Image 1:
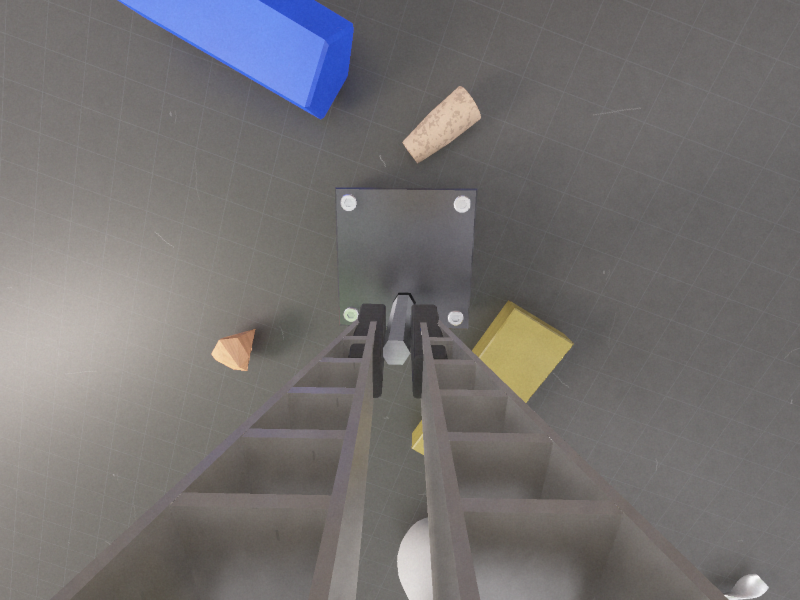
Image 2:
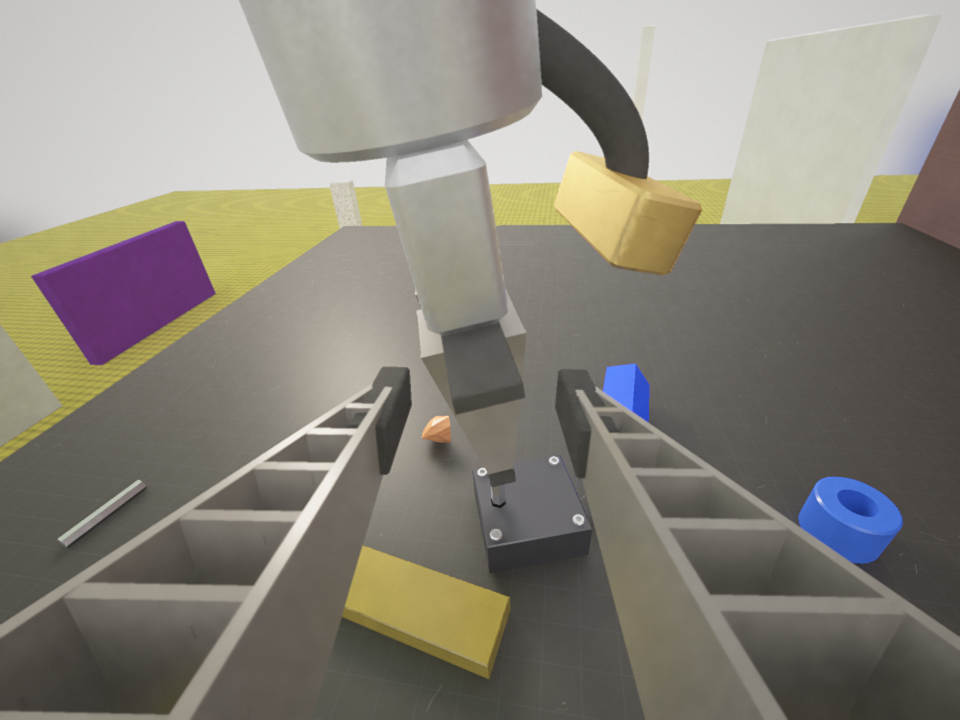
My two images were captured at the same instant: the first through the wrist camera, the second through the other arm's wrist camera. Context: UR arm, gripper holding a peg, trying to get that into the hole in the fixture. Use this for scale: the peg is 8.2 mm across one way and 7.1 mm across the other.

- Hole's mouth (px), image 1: [404, 302]
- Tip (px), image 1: [403, 303]
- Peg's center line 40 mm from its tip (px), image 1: [397, 341]
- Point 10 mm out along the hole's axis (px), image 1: [403, 309]
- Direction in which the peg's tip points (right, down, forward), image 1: [0.07, -0.27, 0.96]
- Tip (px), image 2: [498, 499]
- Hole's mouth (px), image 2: [498, 501]
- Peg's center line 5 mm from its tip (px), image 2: [498, 493]
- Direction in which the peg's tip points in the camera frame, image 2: [0.05, 0.83, 0.55]
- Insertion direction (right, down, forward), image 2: [0.05, 0.83, 0.55]
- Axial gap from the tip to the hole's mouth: 2 mm
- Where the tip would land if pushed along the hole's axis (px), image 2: [498, 500]
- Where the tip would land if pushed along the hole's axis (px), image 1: [403, 302]

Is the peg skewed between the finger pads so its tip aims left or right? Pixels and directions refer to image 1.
Right

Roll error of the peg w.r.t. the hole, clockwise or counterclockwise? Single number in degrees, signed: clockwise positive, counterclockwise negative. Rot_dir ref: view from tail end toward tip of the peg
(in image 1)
0
